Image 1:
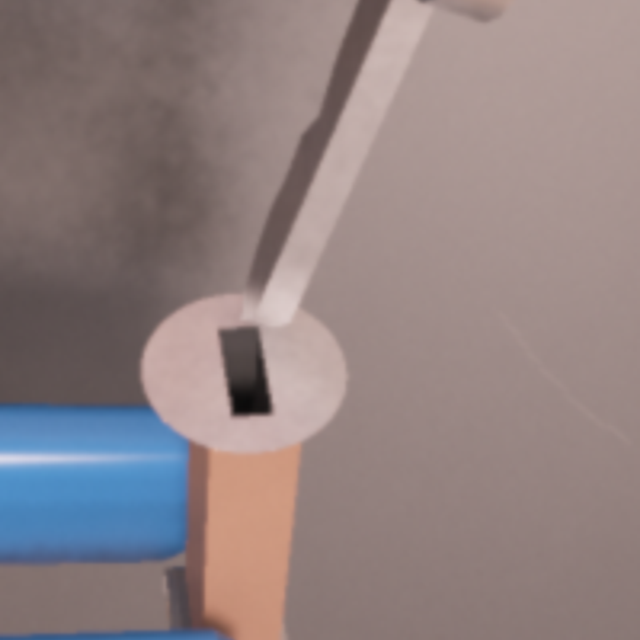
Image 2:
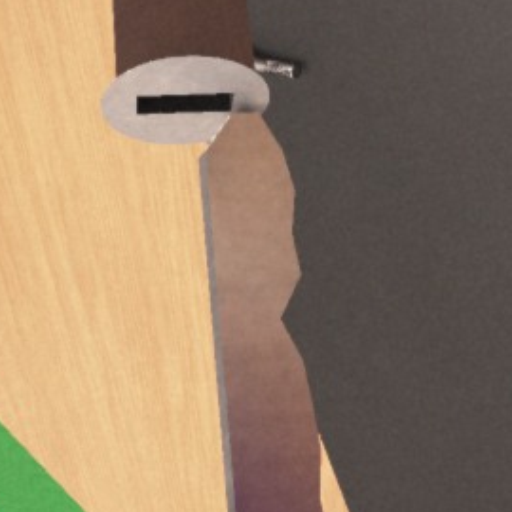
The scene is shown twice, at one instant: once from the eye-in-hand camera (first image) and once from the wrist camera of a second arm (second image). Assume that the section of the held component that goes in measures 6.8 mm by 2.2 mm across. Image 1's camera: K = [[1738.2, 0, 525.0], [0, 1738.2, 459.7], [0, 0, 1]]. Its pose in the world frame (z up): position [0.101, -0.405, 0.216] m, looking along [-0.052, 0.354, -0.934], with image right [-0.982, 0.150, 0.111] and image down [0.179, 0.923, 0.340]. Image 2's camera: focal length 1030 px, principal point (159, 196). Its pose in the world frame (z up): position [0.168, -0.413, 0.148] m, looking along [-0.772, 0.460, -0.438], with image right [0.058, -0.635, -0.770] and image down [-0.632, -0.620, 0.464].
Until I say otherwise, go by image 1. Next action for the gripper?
Swing the held component's rear end 14 degrees left and 4 degrees towards the camera, pivoting on its leading end. Twist it 9 degrees counterclockwise, as seen from its rear end. Move the held component 0.06 cm left and 0.46 cm towards the camera. Then push it straight in.
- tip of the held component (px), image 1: (259, 311)
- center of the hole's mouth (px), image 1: (245, 371)
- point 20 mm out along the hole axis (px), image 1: (259, 141)
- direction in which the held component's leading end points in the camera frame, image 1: [-0.39, 0.60, 0.69]
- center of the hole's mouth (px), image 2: (184, 103)
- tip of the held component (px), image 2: (241, 116)
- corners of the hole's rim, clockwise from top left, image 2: (136, 95), (234, 92), (231, 110), (136, 114)
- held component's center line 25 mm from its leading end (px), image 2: (272, 450)
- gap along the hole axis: 0.05 cm
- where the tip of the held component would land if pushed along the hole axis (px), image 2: (240, 111)
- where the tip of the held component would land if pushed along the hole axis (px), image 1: (258, 316)
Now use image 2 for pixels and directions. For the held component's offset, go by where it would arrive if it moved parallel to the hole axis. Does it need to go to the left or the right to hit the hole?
left
